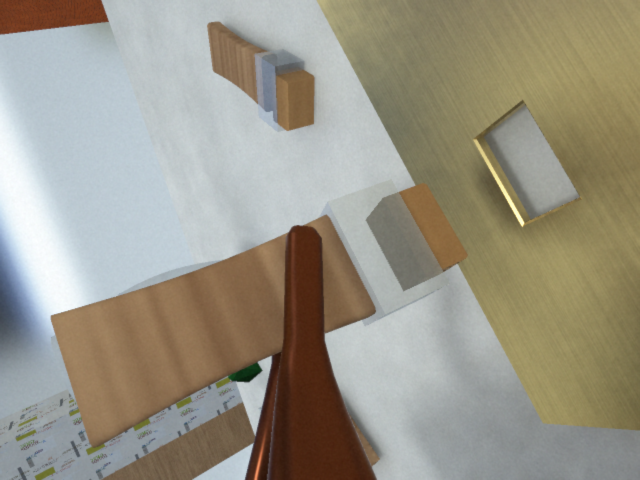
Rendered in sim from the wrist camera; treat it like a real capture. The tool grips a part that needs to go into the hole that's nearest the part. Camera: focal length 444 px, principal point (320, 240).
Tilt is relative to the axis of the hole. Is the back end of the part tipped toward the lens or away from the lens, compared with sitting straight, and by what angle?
Away from the lens, 5°
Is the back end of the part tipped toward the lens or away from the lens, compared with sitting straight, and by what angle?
Away from the lens, 5°
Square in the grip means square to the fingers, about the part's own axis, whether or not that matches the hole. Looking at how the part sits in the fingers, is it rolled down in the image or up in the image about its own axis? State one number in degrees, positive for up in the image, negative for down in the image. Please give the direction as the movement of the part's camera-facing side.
-8
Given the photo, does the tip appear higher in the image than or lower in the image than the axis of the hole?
Lower
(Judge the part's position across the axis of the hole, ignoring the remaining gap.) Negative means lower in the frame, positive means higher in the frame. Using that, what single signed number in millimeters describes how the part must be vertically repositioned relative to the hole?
+3.7 mm
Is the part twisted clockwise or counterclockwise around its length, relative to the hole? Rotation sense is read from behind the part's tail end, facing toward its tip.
Counterclockwise
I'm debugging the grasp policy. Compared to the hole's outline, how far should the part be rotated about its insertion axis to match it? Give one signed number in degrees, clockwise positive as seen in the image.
5°
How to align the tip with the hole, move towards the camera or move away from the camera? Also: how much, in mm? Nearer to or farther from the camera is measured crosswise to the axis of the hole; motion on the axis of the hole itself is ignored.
Towards, 13.0 mm
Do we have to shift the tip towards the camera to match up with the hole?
Yes
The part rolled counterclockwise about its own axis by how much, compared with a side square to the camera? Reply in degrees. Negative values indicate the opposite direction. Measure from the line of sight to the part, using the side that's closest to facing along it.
10
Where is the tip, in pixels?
(435, 228)
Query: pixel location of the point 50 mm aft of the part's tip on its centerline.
(153, 347)
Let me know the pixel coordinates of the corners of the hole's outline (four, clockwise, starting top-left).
(475, 140), (522, 103), (578, 198), (522, 223)
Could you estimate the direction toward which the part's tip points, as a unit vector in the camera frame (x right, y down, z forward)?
[0.87, -0.34, 0.35]
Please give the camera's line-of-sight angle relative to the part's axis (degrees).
55 degrees
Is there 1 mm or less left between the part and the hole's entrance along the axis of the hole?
No
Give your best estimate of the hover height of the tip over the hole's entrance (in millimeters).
10.9 mm
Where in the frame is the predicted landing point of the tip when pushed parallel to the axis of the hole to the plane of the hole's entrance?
(476, 209)
